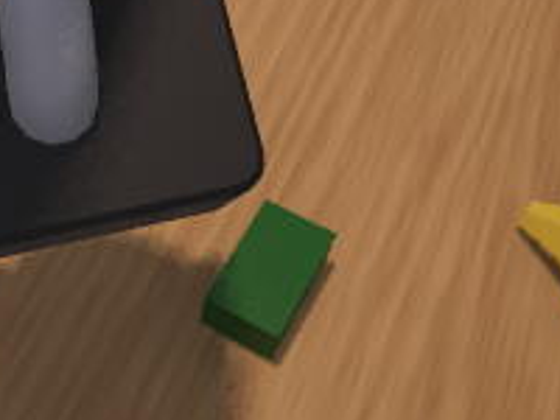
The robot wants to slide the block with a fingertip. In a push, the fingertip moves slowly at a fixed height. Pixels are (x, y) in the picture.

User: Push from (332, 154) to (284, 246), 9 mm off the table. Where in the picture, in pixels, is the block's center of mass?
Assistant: (268, 278)

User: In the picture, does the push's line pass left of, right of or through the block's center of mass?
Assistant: Through it

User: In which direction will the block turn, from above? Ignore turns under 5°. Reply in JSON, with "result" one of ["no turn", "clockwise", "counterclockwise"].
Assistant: {"result": "no turn"}
